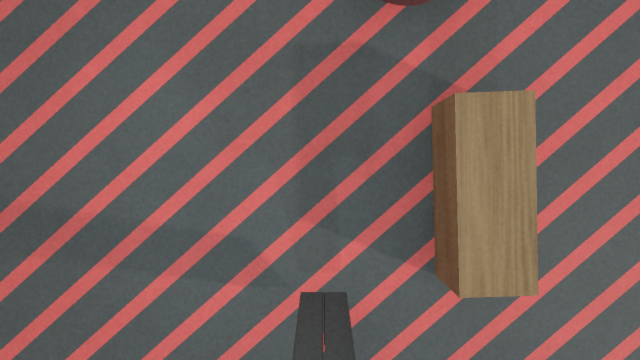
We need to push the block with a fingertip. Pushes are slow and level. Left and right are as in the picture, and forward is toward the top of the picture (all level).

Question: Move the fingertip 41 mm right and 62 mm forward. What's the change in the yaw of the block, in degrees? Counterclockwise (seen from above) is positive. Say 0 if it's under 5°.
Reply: -18

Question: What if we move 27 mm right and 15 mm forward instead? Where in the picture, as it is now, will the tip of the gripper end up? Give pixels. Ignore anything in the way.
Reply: [408, 258]

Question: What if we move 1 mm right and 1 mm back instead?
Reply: [325, 308]

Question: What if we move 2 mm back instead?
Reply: [323, 311]

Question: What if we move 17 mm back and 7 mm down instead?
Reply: [323, 347]
